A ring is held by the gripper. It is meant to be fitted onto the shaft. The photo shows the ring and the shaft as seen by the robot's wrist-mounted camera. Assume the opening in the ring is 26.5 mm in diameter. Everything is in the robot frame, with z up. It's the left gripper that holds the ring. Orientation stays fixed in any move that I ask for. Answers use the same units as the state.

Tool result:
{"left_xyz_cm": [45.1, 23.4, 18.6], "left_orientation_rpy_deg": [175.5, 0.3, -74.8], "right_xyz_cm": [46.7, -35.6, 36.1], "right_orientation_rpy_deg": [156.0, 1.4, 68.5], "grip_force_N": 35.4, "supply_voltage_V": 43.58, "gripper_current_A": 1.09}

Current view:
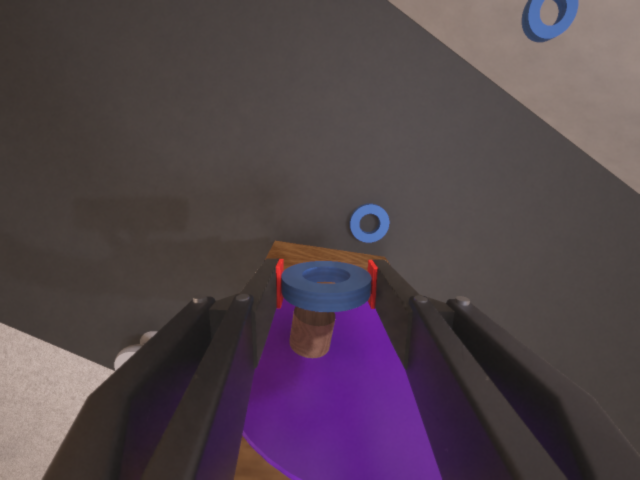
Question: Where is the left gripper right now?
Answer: [45.1, 23.4, 18.6]
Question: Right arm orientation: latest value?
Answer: [156.0, 1.4, 68.5]
